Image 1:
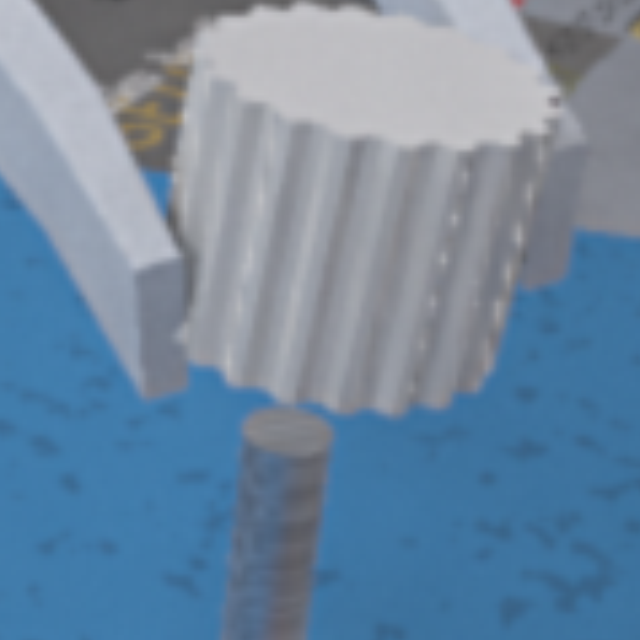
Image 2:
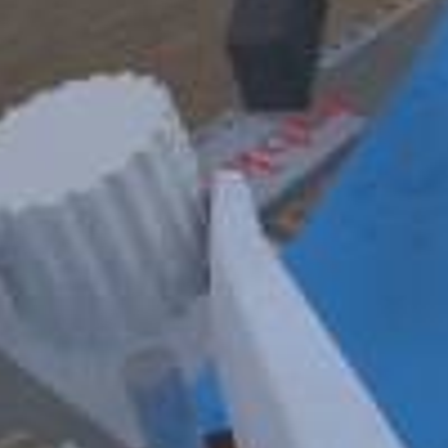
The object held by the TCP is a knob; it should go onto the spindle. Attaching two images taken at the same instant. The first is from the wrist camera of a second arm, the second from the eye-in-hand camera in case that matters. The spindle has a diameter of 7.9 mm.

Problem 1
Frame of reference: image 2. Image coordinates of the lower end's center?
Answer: (125, 273)
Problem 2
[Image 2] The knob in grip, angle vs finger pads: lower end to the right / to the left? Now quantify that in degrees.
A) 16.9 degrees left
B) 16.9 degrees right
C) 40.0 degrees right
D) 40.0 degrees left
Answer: B
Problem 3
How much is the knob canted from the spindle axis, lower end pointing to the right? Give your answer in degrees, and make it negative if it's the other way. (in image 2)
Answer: 5.2
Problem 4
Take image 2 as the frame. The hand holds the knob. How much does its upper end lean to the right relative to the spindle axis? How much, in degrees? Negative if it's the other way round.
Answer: -5.2
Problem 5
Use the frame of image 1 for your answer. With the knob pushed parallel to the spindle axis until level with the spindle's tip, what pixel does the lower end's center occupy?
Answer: (305, 455)
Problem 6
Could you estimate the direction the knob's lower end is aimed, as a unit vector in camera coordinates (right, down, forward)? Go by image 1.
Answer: [-0.11, 0.84, 0.53]
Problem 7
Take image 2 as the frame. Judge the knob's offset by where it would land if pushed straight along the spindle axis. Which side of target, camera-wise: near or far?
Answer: Far.
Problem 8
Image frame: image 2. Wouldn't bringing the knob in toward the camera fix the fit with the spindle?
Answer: Yes
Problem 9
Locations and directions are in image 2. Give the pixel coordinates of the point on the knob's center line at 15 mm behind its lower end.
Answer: (83, 184)
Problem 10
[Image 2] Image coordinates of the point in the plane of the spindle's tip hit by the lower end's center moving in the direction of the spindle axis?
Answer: (150, 345)
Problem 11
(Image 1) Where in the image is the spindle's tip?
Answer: (287, 430)
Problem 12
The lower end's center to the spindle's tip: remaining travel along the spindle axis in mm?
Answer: 12.9 mm
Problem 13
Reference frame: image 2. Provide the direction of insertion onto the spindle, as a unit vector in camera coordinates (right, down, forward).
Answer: [0.21, 0.87, 0.45]
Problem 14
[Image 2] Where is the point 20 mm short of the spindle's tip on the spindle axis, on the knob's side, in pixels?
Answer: (109, 251)
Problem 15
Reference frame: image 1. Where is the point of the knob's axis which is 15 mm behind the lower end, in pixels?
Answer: (358, 160)
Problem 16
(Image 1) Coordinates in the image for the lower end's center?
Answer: (321, 325)
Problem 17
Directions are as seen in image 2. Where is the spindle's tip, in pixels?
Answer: (148, 366)
